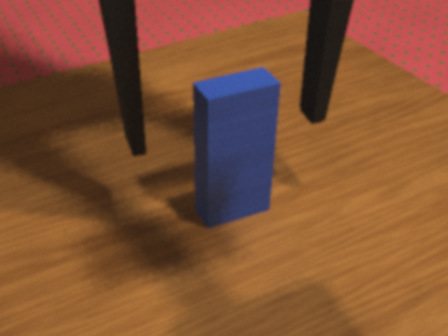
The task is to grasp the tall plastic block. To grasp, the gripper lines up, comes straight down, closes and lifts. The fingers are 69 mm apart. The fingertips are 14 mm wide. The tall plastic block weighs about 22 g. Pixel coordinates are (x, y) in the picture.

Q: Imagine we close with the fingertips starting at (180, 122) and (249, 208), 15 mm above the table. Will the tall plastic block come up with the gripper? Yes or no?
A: Yes
